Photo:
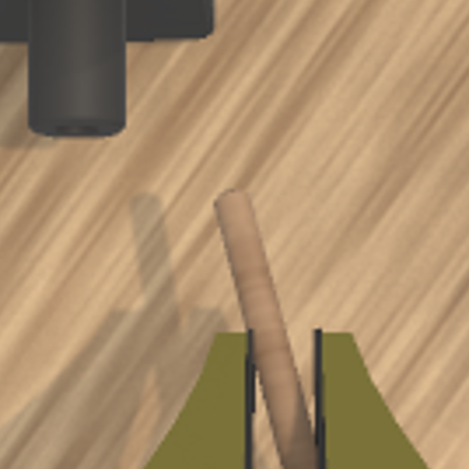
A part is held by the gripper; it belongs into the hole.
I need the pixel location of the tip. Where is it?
(230, 195)

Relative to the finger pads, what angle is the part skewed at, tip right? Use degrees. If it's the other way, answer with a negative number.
-13

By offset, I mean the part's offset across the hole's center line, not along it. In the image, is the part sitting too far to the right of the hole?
Yes

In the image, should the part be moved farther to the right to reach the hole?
No

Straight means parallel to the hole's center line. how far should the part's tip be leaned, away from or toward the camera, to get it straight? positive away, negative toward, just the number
-19°

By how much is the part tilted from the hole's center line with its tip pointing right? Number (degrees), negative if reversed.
-12

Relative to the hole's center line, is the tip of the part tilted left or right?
Left

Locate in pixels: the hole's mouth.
(77, 130)

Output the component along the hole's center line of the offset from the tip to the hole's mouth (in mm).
7.7

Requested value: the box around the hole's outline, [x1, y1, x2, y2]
[54, 125, 99, 134]

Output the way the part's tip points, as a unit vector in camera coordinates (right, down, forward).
[-0.22, -0.90, 0.37]

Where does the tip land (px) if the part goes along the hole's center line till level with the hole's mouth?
(230, 126)

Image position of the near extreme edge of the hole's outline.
(75, 125)

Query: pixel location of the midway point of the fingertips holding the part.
(283, 350)
